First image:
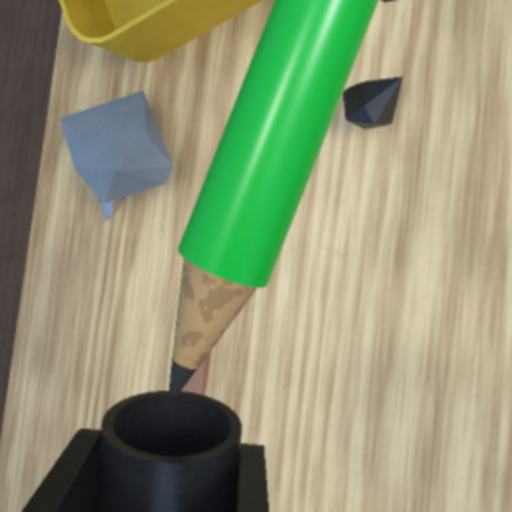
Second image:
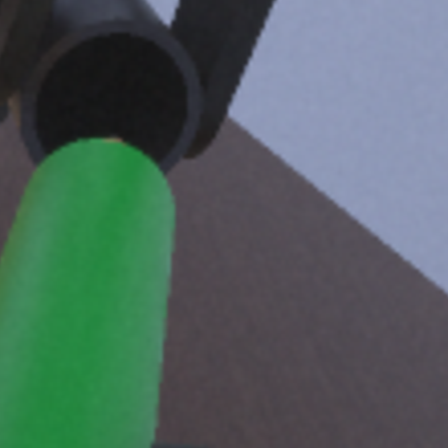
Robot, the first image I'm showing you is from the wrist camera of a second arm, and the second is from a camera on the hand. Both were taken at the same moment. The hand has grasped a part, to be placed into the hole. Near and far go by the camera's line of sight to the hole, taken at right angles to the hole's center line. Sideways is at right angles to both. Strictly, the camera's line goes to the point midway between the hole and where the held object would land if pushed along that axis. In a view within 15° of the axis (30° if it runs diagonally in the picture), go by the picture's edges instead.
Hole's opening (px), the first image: (172,422)
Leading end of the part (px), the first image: (173,393)
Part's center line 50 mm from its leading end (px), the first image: (296,78)
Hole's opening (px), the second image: (112,109)
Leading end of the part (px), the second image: (114,142)
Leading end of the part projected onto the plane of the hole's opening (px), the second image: (108,131)
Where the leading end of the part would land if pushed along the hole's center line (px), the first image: (171,414)
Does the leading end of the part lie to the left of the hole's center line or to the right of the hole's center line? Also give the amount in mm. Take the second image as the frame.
Left, 1 mm
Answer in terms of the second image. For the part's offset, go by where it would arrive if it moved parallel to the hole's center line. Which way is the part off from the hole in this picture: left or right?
left
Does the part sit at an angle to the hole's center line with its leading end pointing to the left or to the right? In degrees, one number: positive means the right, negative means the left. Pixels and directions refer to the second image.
12.6
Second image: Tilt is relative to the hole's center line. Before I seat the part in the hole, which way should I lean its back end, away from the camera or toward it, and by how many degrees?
Away from the camera, by 11.8 degrees.
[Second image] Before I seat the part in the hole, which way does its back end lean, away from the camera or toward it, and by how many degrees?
Toward the camera, by 11.8 degrees.
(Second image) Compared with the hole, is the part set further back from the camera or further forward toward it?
Further back
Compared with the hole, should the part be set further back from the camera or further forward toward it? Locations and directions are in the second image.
Further forward
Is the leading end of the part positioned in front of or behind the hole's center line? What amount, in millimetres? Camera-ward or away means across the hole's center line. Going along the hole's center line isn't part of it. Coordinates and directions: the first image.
Behind, 2 mm
